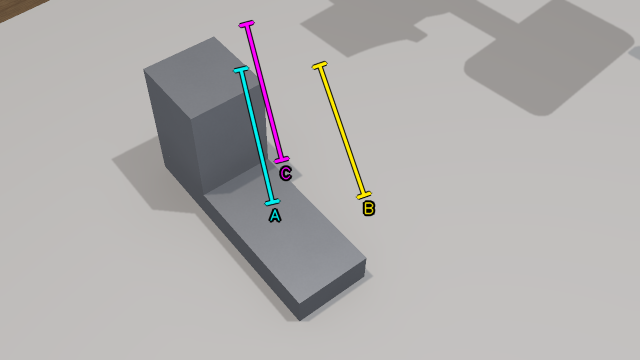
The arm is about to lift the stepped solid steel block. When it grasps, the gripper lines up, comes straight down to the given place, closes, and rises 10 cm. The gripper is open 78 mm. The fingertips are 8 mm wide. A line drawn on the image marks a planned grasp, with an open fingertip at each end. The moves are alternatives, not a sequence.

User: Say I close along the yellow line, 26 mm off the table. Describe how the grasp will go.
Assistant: The fingers miss it, and close on air.

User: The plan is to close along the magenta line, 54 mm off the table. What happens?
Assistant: It slips out as the fingers close.
